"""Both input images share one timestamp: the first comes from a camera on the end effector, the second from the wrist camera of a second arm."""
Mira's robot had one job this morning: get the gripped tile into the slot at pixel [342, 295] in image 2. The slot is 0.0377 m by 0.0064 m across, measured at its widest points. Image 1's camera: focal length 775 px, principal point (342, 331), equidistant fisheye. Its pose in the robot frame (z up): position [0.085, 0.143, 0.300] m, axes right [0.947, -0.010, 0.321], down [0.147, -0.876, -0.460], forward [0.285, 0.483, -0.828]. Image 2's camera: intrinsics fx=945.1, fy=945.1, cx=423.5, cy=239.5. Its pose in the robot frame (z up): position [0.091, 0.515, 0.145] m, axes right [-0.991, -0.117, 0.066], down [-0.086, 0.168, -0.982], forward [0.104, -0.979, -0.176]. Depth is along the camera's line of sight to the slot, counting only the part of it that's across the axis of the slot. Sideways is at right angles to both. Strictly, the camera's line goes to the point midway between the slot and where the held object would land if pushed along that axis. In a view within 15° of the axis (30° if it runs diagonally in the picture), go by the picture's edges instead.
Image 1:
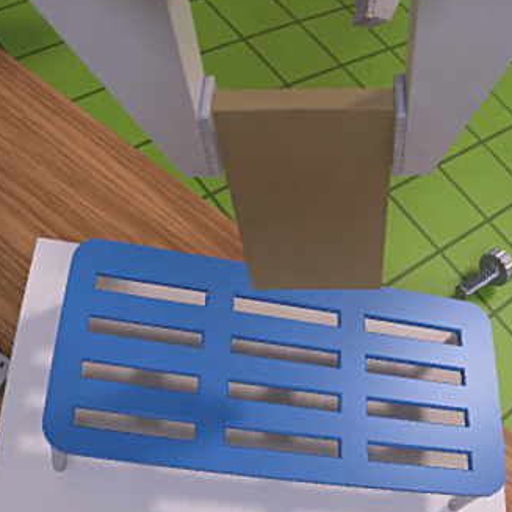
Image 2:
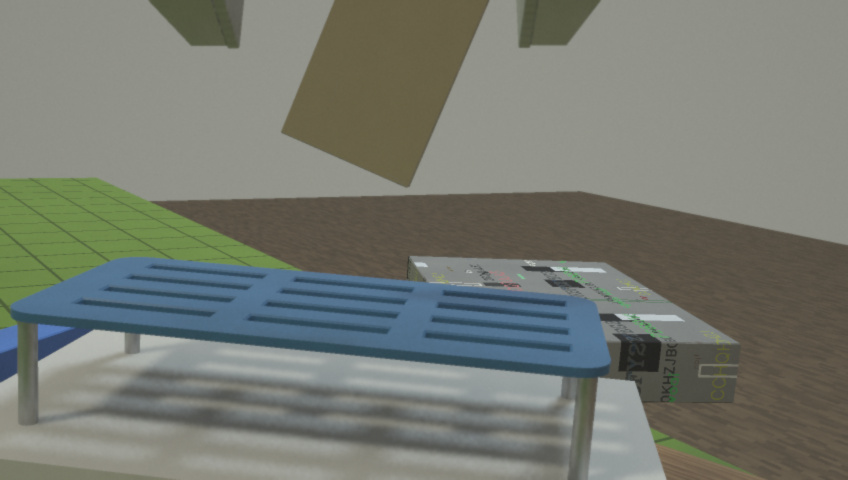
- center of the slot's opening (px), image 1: (285, 395)
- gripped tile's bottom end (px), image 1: (316, 281)
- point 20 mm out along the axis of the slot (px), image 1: (302, 369)
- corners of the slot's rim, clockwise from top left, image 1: (229, 378), (340, 393), (340, 411), (228, 396)
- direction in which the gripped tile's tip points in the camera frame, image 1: [0.01, 0.41, 0.91]
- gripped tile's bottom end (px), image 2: (345, 160)
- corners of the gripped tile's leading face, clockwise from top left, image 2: (280, 132), (285, 133), (409, 187), (406, 188)
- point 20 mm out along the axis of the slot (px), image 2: (345, 229)
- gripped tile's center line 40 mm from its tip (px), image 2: (403, 21)
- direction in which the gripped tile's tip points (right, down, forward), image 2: [-0.40, 0.91, 0.12]
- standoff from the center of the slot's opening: 42.1 mm
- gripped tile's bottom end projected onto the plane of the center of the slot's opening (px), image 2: (337, 311)
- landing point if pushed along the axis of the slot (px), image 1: (280, 345)
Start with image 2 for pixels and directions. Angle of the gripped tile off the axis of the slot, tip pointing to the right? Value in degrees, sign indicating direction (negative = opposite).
-20
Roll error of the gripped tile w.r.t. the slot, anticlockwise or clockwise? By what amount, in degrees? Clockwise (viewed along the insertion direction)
0°
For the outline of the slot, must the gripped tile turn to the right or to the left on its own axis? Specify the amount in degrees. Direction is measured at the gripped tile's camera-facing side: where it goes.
0°
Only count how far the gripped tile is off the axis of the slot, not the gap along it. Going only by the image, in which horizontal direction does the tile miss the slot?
Leftward
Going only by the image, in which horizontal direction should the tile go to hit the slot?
Rightward
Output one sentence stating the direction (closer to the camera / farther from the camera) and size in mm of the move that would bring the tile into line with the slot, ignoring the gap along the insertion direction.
Move it 17.9 mm farther from the camera.
